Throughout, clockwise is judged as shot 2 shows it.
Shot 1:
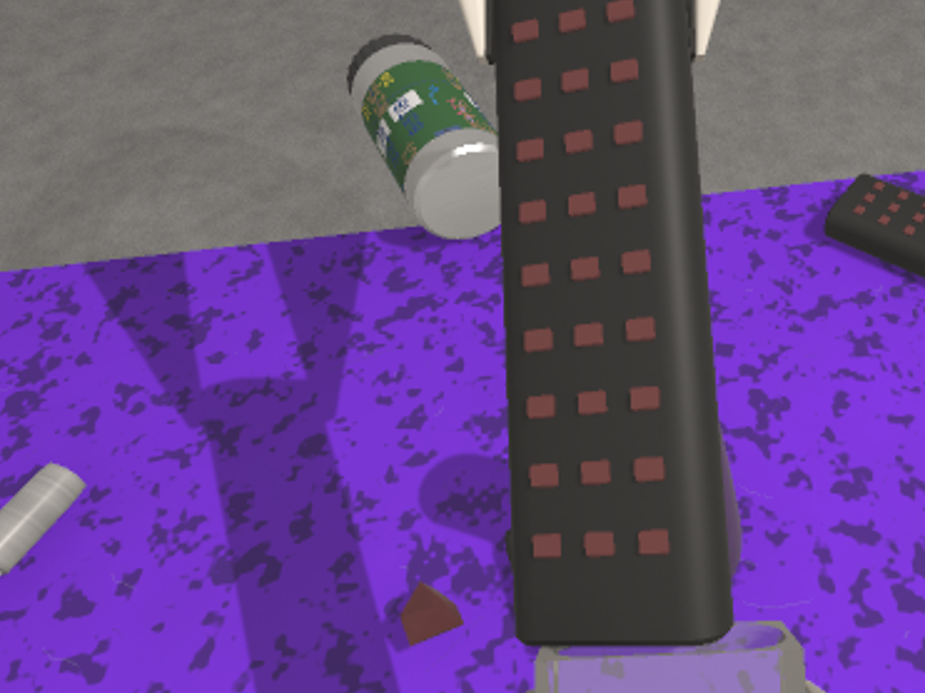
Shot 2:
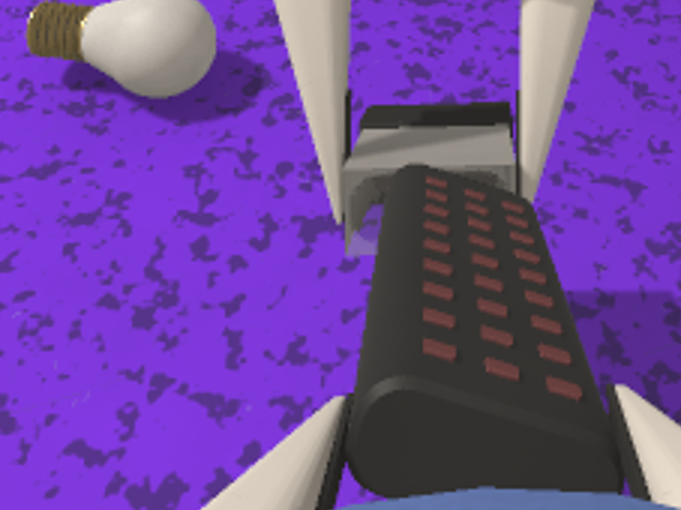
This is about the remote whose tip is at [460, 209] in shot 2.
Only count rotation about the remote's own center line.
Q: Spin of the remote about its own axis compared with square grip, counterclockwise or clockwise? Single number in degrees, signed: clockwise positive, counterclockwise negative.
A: 20.3
